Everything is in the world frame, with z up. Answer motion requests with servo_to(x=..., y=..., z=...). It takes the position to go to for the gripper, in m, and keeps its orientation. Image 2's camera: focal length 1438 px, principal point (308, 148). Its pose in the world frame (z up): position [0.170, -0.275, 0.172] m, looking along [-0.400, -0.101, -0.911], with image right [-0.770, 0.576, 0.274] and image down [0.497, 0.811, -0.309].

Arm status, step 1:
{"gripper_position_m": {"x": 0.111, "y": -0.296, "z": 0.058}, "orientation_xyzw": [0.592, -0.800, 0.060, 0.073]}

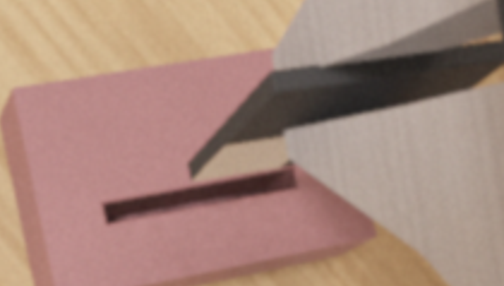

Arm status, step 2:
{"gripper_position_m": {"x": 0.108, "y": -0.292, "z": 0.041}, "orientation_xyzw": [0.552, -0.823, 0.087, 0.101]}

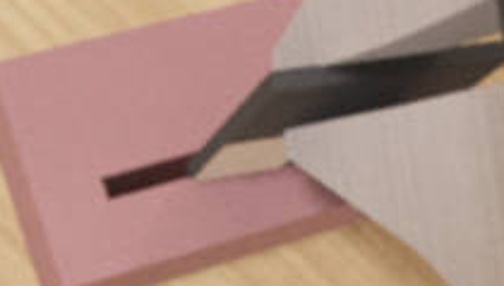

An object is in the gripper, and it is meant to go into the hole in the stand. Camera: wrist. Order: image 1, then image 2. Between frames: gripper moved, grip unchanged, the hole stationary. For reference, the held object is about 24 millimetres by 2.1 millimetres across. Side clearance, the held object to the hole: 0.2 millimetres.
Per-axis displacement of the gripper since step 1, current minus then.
{"x": -0.003, "y": 0.004, "z": -0.017}
